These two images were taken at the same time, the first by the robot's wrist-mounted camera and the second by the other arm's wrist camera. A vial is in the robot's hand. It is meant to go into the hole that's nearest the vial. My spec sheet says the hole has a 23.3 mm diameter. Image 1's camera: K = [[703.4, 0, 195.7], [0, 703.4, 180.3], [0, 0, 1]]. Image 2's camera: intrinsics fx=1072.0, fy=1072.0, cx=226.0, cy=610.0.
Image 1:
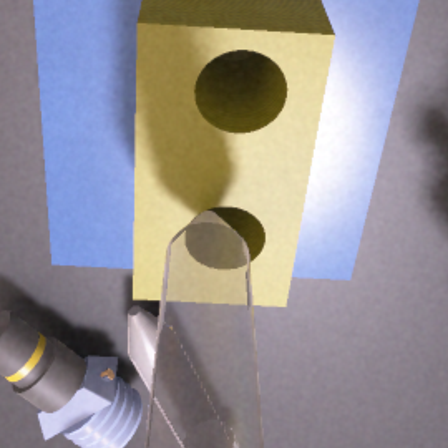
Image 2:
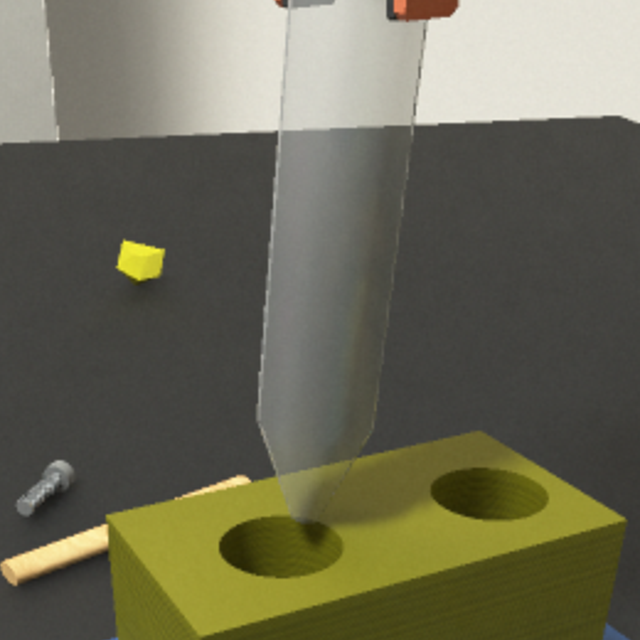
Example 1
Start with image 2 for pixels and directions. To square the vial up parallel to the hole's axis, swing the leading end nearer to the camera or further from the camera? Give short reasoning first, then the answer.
If it were straight, the vial would be seen about 62° from end-on
It's seen about 66° from end-on
Its back end leans 66 - 62 = 4° further from the camera, so its leading end points nearer to the camera
Answer: further
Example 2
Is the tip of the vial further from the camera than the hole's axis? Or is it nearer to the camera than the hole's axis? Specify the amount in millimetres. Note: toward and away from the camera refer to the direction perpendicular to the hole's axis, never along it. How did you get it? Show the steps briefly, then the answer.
Image 2: leading end at (305, 517), hole at (281, 545)
Image 1: leading end at (208, 218), hole at (225, 239)
Let g be the gap along the axis, d the offset away from image 2's camera, and s the offset to the right in image 2
s ≈ 4.5 mm
In image 2 it looks 5.4 mm out along the axis: 0.87 g + 0.5 d - 0.01 s = 5.4
In image 1 it looks -4.5 mm across the axis (right is positive): -0.82 d + 0.57 s = -4.5
Solving: g = 1.3 mm, d = 8.6 mm
Answer: further, 8.6 mm
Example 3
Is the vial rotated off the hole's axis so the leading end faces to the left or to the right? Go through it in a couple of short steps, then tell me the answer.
Leading end at (305, 517)
50 mm back along its center line: (333, 248)
If it were straight, that would be at (310, 252)
The difference has a component of 23.3 px to the right
At about 5.98 px/mm, that's 23.3 / 5.98 = 3.9 mm
Its back end leans asin(3.9 / 50) = 4° that way, so its leading end points to the left
Answer: left
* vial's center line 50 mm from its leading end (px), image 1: (206, 338)
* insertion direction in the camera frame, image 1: [0.01, -0.56, 0.83]
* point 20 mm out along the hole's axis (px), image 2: (281, 446)
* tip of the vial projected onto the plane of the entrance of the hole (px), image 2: (305, 523)
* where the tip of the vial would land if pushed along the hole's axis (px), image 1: (208, 215)
